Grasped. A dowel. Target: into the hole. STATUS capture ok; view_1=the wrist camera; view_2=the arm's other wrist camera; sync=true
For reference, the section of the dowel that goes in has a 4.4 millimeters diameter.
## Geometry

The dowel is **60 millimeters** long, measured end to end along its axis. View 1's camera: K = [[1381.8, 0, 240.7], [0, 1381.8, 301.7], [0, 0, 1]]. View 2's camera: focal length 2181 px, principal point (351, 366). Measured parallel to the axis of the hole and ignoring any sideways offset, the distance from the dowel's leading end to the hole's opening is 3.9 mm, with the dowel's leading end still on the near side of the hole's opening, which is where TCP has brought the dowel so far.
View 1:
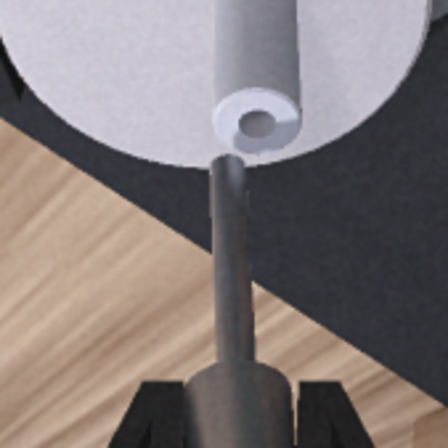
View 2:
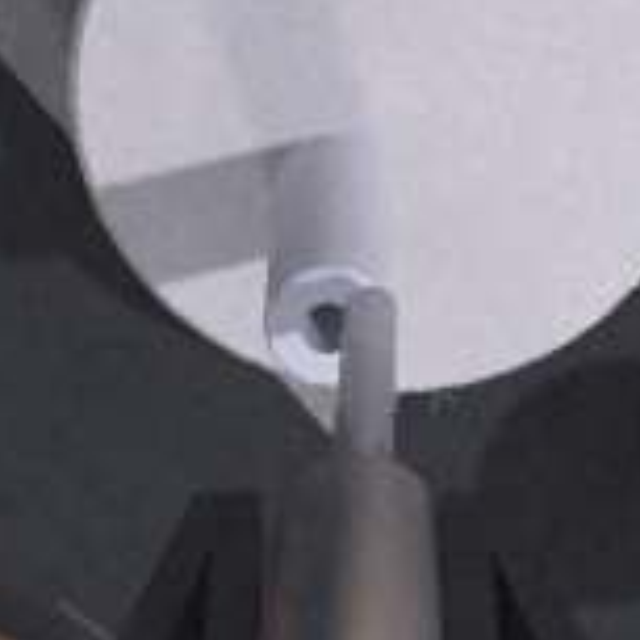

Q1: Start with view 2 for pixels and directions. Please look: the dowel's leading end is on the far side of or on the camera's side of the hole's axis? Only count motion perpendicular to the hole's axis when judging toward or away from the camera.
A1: Camera's side
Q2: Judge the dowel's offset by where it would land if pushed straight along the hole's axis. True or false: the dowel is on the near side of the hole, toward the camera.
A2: True
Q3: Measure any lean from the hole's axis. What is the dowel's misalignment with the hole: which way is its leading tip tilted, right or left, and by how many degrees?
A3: Right, 2 degrees
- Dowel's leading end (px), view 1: (227, 167)
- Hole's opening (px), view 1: (257, 124)
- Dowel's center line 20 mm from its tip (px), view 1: (233, 290)
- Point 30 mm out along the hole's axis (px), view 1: (260, 312)
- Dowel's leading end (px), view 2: (371, 310)
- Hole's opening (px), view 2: (327, 328)
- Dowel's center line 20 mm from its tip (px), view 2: (363, 426)
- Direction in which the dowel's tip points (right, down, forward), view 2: [0.04, -0.45, 0.89]
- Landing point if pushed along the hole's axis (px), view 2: (371, 290)
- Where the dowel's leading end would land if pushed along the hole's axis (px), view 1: (227, 145)
